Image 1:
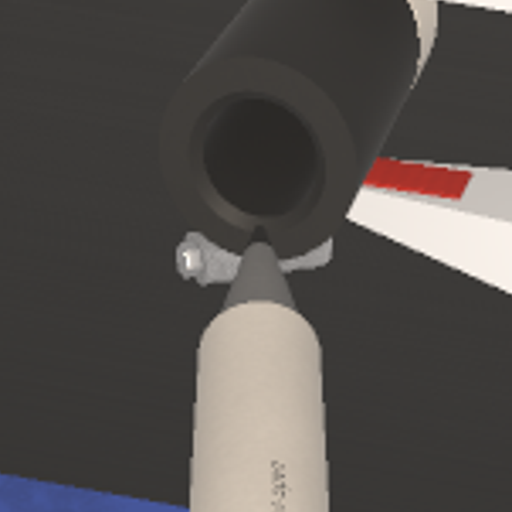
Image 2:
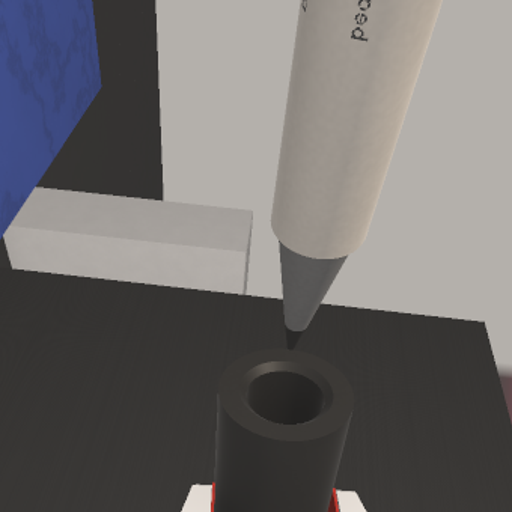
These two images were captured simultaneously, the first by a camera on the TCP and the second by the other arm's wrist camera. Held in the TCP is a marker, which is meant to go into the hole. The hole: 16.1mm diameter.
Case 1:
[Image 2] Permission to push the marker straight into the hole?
Not yet. Tilt the marker's tail end 3° left and 16° away from the camera, pivoting on its leading end. Shift the marker 4.9 mm away from the camera. Then guide it straight in.
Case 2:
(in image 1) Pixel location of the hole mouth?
[256, 164]
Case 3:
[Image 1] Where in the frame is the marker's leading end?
[259, 229]
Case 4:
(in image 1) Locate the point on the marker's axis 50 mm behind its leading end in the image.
[259, 470]
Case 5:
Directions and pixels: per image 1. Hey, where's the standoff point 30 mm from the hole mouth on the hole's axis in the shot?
[185, 275]
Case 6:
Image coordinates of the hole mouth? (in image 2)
[286, 391]
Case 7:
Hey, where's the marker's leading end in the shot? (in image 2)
[290, 347]
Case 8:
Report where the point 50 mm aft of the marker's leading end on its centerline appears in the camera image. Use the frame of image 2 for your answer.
[351, 80]
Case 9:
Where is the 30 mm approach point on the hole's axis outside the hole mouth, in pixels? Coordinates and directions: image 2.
[304, 260]
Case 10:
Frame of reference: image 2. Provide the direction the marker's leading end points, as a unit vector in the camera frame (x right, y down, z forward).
[-0.06, 0.54, 0.84]
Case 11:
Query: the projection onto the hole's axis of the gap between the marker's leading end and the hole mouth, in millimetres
15.0 mm
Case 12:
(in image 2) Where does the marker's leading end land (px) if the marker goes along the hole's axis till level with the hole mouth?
[282, 407]
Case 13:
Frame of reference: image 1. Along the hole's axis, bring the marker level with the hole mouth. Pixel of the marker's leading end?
[291, 176]
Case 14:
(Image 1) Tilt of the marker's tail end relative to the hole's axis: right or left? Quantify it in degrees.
right, 16°
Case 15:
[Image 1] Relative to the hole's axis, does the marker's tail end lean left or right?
right
